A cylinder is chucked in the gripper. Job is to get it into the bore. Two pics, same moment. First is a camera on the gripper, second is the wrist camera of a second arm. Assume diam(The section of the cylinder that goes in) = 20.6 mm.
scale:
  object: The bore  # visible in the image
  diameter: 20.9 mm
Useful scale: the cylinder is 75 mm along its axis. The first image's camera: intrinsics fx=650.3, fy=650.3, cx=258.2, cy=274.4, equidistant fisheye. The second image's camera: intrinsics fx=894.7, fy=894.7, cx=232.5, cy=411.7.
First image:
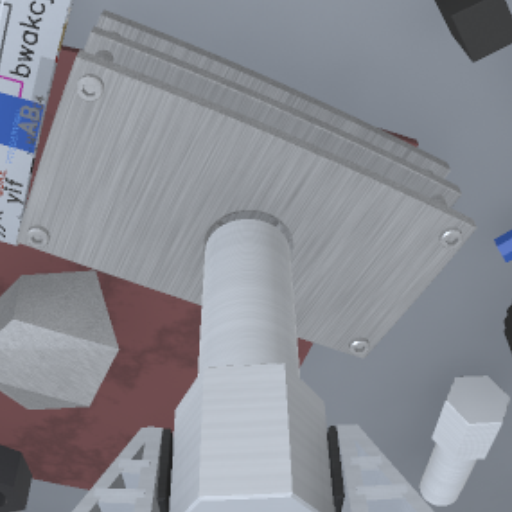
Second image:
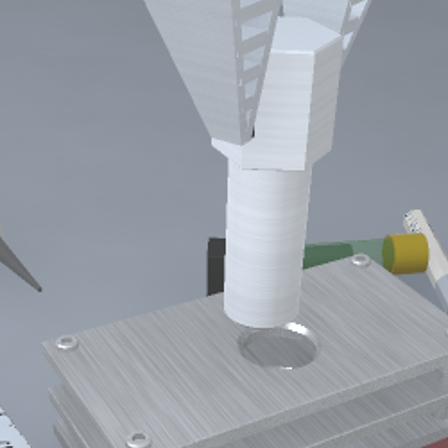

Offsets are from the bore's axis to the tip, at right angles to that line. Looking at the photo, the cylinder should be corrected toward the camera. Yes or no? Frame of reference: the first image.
No
